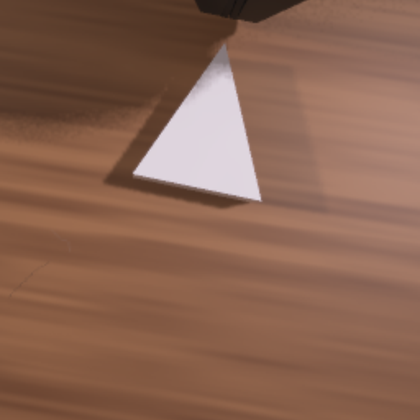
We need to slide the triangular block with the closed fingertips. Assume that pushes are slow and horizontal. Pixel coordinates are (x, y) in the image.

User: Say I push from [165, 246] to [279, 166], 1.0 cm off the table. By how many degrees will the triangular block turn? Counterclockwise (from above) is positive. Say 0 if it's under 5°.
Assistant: 32
